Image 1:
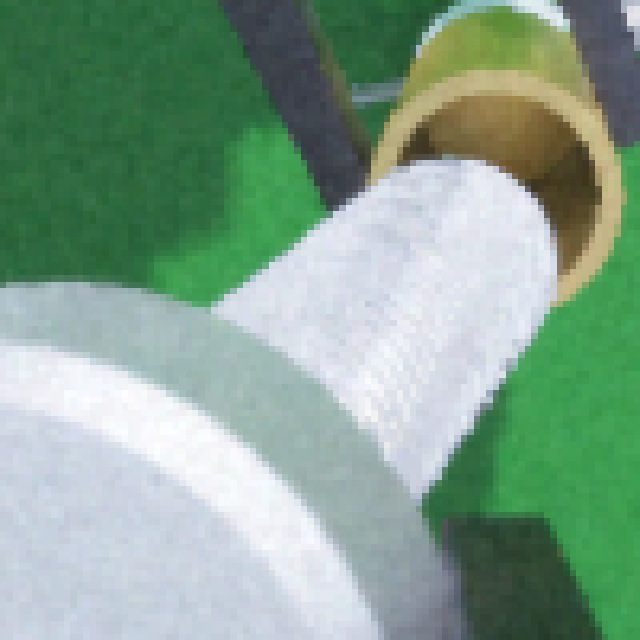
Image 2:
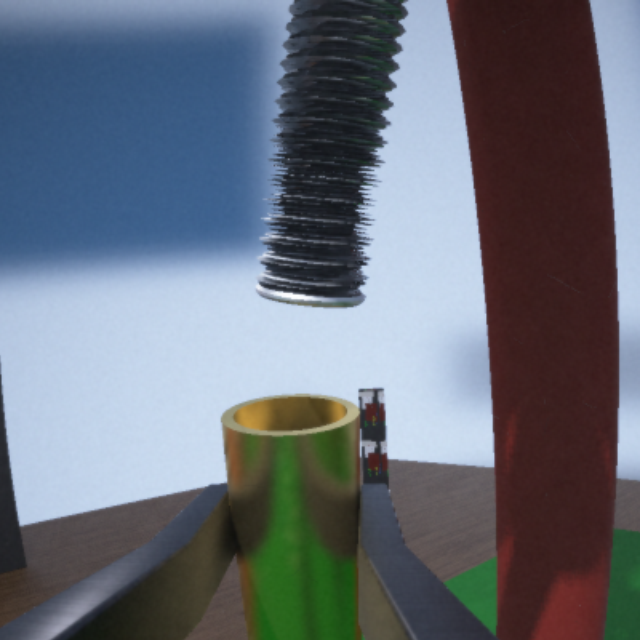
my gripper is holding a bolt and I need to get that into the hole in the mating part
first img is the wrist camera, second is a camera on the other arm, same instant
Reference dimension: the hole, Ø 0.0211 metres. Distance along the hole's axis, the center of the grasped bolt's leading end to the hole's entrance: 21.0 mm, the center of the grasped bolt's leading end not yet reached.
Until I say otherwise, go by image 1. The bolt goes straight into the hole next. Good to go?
Not yet. Tilt the bolt's back end 8 degrees right, pivoting on its tip. Move the bolt 3.5 mm right and 2.5 mm up in the image. Then push it straight in.

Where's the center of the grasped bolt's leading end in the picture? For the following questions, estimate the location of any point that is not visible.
[454, 260]

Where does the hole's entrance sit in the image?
[495, 196]

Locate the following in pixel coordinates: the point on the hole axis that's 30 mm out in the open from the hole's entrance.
[491, 252]

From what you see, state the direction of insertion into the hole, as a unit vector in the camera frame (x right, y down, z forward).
[0.11, -0.30, 0.95]

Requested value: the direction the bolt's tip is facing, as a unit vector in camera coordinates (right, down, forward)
[0.25, -0.30, 0.92]

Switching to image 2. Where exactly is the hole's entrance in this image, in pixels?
[290, 412]

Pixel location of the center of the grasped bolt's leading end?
[309, 297]

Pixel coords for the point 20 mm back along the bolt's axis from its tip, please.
[323, 184]

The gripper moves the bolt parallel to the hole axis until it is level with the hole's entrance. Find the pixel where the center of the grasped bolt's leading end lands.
[313, 410]

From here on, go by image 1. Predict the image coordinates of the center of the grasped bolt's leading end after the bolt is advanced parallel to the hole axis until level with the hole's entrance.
[460, 220]
